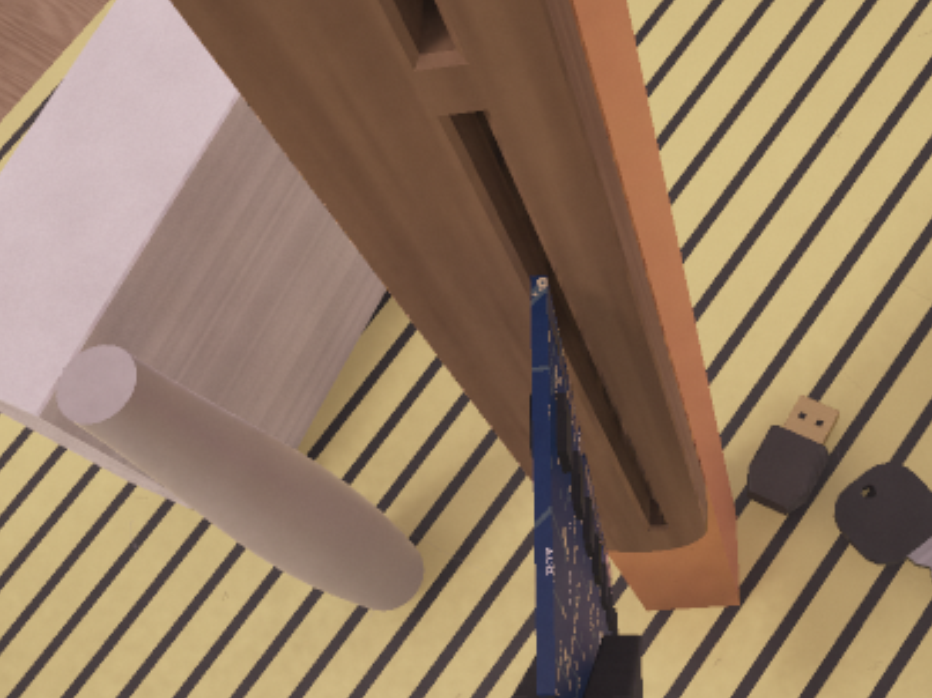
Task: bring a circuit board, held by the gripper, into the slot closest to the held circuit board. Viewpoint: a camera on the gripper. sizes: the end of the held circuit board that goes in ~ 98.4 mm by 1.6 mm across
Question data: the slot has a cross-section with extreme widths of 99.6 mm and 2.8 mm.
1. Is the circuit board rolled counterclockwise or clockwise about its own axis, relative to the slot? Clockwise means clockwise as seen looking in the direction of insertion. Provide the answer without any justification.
Clockwise
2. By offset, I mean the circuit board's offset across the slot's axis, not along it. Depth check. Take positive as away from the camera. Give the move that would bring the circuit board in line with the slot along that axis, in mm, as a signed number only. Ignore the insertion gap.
-18
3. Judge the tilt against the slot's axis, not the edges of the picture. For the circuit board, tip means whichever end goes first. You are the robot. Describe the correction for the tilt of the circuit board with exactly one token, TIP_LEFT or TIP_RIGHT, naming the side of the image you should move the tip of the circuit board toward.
TIP_RIGHT
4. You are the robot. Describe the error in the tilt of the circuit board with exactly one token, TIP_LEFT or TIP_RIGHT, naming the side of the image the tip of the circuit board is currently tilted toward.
TIP_LEFT
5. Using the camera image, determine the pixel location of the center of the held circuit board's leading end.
(584, 473)
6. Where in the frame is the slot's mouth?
(599, 404)
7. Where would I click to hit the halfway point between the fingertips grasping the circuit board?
(594, 669)
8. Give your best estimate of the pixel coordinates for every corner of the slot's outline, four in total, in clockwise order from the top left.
(455, 135), (488, 131), (664, 525), (648, 527)
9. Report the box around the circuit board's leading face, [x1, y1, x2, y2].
[533, 289, 610, 567]
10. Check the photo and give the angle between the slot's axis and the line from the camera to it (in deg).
63
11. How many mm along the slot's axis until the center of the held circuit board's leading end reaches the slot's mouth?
2 mm
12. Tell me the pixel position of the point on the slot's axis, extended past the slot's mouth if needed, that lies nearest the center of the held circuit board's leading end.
(599, 419)
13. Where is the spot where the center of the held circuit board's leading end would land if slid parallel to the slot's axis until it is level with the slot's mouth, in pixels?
(584, 460)
